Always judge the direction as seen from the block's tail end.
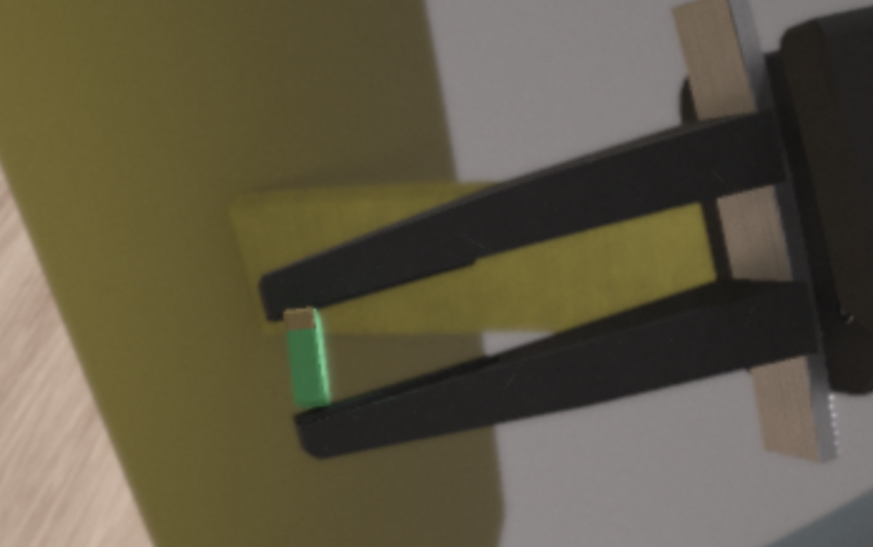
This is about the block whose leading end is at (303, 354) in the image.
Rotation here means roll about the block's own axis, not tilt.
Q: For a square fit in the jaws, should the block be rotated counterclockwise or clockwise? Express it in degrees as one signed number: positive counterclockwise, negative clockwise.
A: -7

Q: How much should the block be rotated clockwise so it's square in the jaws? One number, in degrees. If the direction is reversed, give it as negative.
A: 7
